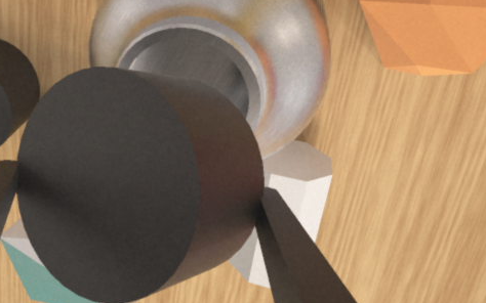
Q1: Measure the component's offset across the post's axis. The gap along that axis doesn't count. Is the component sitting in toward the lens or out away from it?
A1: out
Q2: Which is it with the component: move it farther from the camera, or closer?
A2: Move it closer to the camera, 7.6 mm.
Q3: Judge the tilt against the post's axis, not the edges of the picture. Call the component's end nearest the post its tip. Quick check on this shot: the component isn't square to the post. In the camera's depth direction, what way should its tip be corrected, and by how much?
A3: Toward the camera, 16°
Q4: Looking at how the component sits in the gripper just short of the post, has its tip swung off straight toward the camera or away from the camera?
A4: Its tip has swung 16° away from the camera.
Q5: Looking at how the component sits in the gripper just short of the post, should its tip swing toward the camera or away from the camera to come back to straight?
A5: Its tip should swing 16° toward the camera.
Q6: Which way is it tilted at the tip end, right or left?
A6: right
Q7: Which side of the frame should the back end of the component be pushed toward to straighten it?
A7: Right
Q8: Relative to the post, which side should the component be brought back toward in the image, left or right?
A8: Left
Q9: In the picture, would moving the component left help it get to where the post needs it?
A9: Yes
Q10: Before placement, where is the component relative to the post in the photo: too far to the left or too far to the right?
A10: It's too far to the right.
